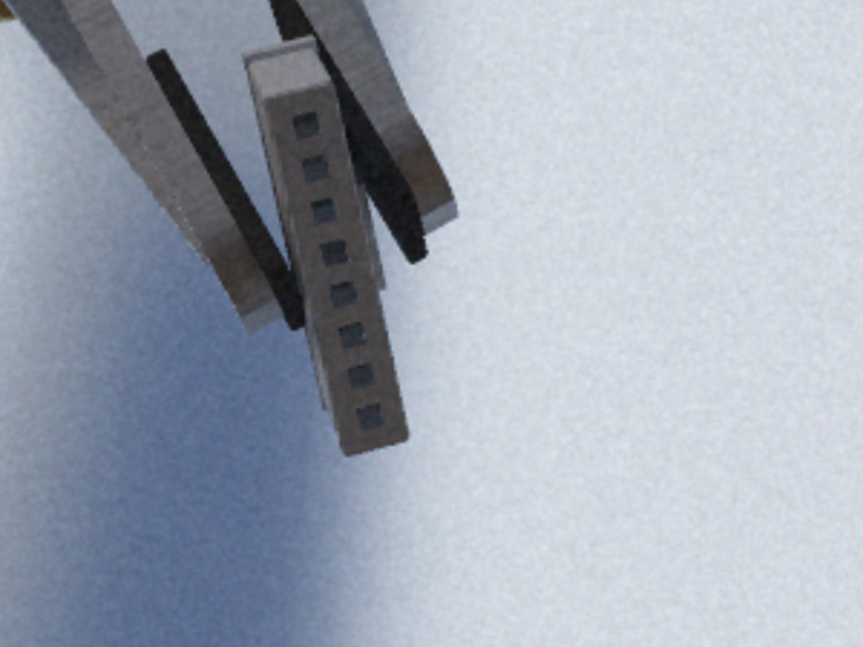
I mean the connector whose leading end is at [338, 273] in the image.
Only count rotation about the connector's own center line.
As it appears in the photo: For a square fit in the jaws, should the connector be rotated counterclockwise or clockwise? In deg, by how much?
counterclockwise, 14°

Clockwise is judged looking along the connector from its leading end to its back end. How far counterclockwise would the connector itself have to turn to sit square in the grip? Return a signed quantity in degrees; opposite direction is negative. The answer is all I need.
14

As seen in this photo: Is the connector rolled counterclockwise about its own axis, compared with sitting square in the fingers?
no
